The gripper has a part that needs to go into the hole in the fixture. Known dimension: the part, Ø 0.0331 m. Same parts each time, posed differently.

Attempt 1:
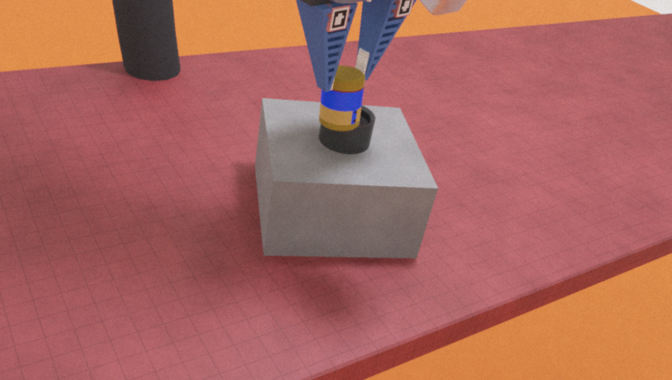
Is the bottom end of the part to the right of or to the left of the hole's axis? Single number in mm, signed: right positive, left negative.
-7.1
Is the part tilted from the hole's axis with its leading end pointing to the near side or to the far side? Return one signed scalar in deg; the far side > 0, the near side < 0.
-3
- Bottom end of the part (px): (338, 123)
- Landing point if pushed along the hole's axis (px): (338, 124)
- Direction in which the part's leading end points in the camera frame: [-0.10, 0.85, 0.52]
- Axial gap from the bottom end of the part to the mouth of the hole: 1.4 mm

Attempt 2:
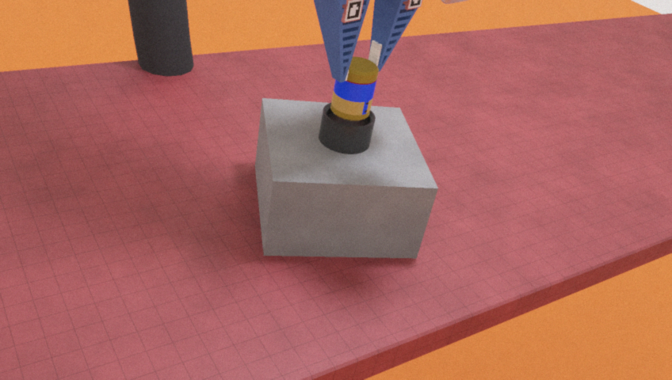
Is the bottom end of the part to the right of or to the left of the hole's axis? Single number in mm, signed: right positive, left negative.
0.0
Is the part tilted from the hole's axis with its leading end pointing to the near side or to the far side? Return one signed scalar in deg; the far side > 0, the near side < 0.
0
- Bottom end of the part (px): (349, 112)
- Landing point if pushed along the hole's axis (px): (349, 113)
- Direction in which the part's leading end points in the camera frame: [-0.16, 0.81, 0.57]
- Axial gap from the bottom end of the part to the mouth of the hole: 1.6 mm

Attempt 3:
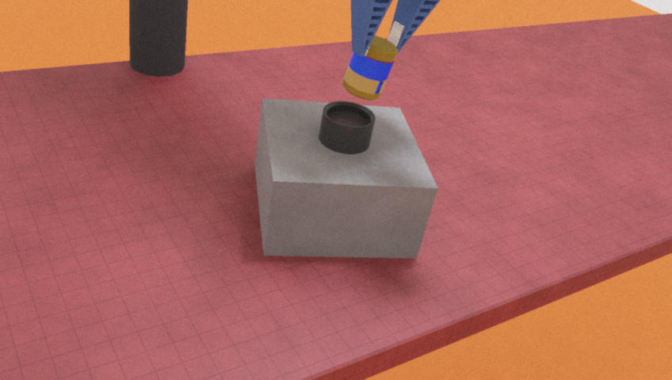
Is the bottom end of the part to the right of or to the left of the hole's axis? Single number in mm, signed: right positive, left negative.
5.6
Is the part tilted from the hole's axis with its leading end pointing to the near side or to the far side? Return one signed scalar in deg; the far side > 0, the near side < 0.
-4
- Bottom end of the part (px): (360, 91)
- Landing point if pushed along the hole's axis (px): (355, 114)
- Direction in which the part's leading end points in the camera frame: [-0.31, 0.81, 0.50]
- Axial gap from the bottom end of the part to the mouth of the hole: 22.0 mm

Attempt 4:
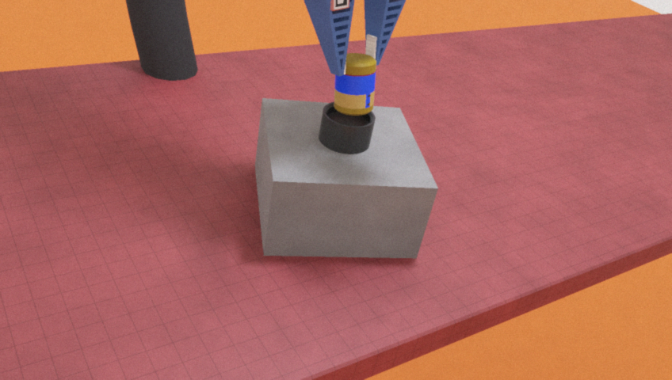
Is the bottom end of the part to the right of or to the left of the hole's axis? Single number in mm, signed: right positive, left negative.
2.8
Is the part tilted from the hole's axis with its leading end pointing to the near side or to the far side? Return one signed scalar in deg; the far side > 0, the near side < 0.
-6
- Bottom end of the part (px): (353, 109)
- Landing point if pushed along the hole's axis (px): (352, 112)
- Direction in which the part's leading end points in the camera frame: [-0.04, 0.88, 0.48]
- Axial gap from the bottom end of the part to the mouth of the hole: 3.5 mm

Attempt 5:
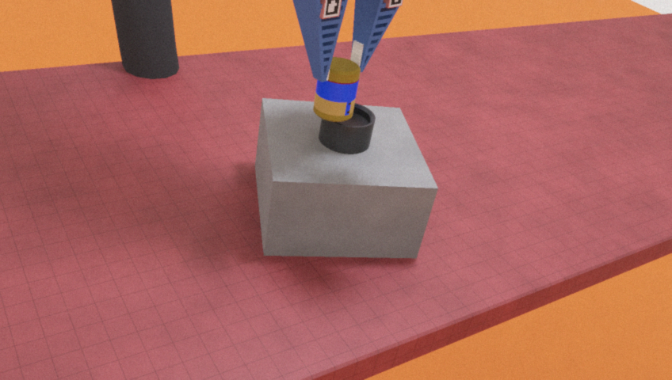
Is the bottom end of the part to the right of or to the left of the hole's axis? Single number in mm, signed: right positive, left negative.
-13.8
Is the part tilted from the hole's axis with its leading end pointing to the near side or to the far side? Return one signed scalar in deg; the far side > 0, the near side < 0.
-2
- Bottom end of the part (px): (332, 113)
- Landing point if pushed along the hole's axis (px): (332, 115)
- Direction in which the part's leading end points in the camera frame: [-0.15, 0.83, 0.53]
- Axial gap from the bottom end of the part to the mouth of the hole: 1.8 mm

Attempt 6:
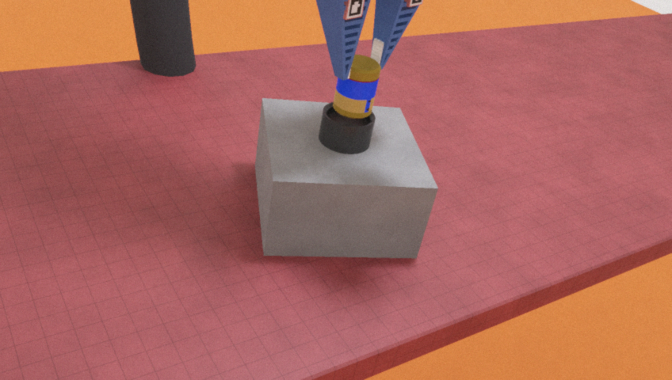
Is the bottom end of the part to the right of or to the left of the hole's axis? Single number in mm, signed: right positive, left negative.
1.5
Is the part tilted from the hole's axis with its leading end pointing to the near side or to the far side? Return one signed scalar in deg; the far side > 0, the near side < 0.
0
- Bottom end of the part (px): (351, 110)
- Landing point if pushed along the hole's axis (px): (351, 113)
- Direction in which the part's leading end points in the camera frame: [-0.16, 0.81, 0.57]
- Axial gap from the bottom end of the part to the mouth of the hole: 2.9 mm

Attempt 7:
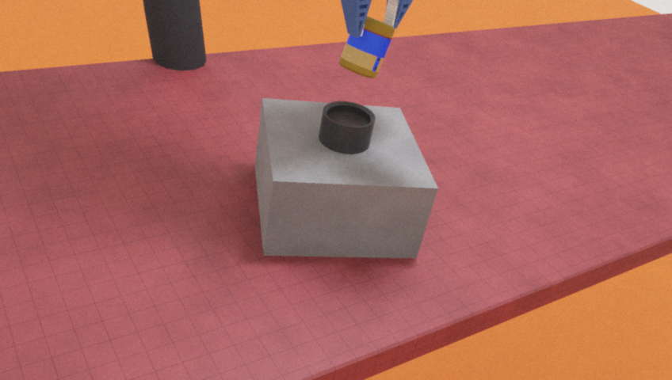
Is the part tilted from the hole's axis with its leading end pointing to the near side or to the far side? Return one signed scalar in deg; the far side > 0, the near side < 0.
-18
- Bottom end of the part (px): (356, 71)
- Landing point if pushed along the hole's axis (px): (349, 109)
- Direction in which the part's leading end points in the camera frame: [-0.36, 0.89, 0.28]
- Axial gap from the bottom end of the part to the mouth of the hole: 35.3 mm

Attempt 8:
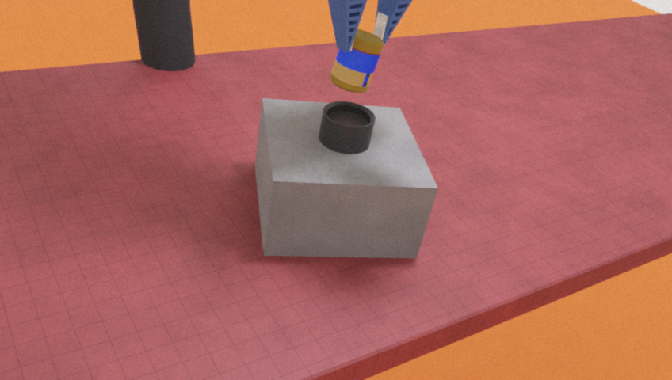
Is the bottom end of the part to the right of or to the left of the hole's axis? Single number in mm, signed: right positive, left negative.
-5.6
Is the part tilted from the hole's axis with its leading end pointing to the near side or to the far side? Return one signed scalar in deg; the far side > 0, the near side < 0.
-7
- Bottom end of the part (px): (347, 85)
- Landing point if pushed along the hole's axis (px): (343, 109)
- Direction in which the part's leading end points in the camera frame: [-0.31, 0.84, 0.45]
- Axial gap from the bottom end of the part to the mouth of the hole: 22.6 mm
